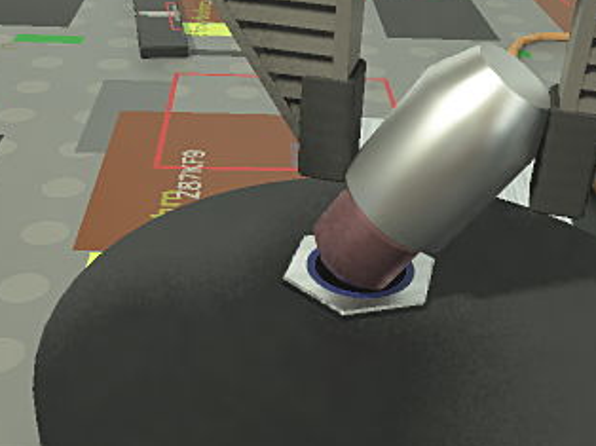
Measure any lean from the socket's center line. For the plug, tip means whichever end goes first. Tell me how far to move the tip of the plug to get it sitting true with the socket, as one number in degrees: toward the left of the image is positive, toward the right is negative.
-31°

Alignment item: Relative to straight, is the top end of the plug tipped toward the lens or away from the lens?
The top end is tipped 6° toward the lens.

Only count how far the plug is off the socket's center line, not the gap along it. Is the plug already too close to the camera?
Yes

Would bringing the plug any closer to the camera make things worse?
Yes

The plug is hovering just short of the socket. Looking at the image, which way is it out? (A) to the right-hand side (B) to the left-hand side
B
